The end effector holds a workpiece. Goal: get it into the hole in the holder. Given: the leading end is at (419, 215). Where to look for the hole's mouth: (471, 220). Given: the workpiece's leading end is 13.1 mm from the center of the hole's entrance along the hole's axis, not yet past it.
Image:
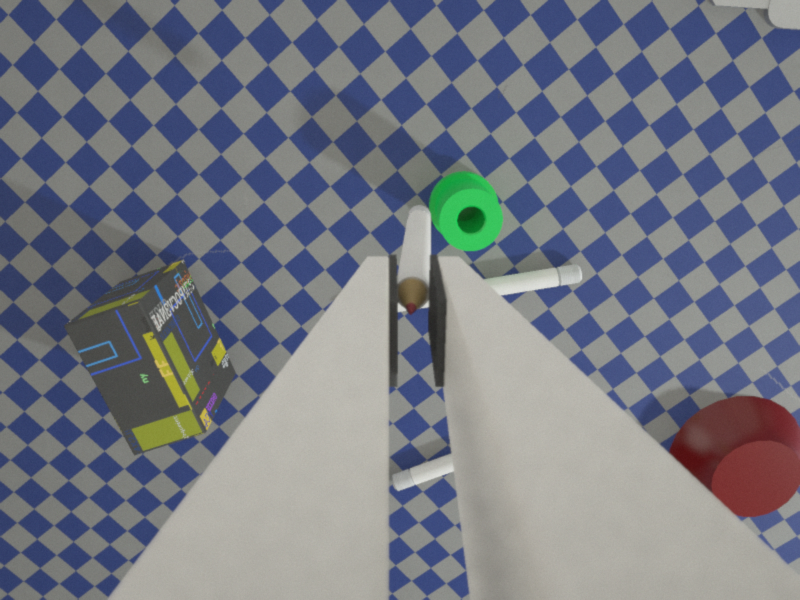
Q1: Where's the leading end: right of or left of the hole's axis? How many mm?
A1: Left, 19 mm
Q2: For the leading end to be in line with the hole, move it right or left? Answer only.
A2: Right
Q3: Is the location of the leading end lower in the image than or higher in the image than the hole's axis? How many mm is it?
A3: Higher, 4 mm
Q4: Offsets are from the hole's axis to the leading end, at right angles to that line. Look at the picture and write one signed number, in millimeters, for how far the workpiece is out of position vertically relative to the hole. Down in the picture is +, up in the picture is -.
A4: -4 mm
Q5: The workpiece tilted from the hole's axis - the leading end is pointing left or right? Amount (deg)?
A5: Right, 4°
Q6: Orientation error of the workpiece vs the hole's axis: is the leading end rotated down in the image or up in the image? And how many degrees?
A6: 0°
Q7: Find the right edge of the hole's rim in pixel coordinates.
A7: (484, 220)
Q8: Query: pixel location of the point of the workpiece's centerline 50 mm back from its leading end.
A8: (415, 254)
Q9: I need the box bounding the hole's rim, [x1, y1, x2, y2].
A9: [457, 206, 485, 233]
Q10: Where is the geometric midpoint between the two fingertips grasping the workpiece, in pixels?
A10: (412, 292)
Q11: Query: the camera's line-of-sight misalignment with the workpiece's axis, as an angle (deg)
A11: 11°
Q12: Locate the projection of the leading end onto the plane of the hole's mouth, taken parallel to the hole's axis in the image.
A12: (417, 208)
